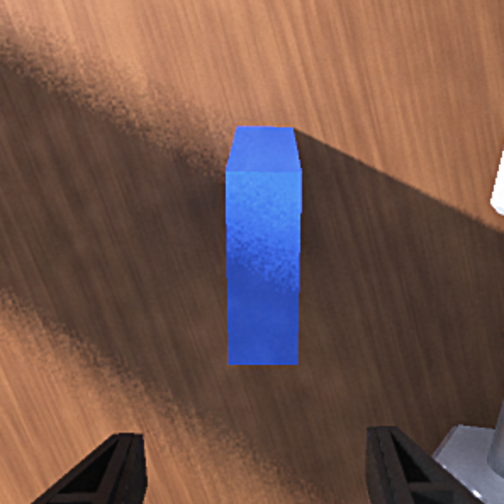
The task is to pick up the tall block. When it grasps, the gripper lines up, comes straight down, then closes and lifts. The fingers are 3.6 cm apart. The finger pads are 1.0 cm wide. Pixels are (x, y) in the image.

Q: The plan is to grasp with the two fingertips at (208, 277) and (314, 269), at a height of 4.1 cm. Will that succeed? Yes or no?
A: Yes
